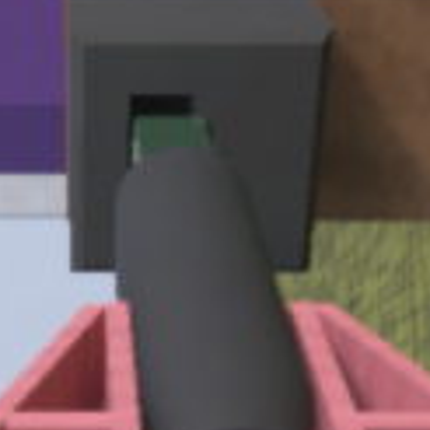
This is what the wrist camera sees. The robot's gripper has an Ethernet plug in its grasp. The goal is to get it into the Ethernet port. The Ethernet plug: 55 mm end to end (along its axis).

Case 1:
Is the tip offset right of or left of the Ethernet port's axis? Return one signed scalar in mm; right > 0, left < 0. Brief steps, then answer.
Tip at (167, 170), Ethernet port at (159, 146)
Gap along the axis ≈ 10.8 mm
Pushed straight in, it lands at (160, 132)
Its miss has a component of 2.9 px right
Scale that way ≈ 9.31 px/mm
Offset = 2.9 / 9.31 = 0.3 mm
Answer: +0.3

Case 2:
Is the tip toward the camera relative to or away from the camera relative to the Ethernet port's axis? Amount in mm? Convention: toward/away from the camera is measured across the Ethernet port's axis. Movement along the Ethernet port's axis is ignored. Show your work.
Tip at (167, 170), Ethernet port at (159, 146)
Gap along the axis ≈ 10.8 mm
Pushed straight in, it lands at (160, 132)
Its miss has a component of 14.4 px toward the camera
Scale that way ≈ 8.65 px/mm
Offset = 14.4 / 8.65 = 1.7 mm
Answer: 1.7 mm toward

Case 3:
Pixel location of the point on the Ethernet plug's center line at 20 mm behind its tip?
(184, 261)

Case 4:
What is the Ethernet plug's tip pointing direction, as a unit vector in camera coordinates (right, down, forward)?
[0.00, -0.45, 0.89]

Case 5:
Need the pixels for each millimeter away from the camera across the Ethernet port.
8.6

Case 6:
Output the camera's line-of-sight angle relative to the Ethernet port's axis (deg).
22

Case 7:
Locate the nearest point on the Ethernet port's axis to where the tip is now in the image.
(166, 186)

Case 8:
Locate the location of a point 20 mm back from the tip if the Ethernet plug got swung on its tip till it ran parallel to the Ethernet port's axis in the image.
(183, 261)

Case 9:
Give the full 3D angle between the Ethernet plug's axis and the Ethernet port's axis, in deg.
0
